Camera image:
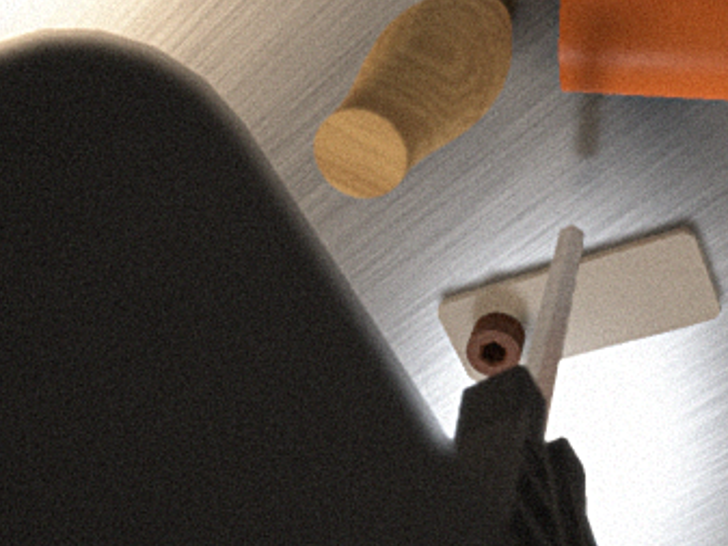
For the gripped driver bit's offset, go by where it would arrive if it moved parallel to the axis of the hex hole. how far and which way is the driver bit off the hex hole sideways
10.4 mm right

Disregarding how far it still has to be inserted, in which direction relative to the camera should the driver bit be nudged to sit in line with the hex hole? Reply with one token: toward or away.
away

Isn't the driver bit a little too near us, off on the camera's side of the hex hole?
Yes
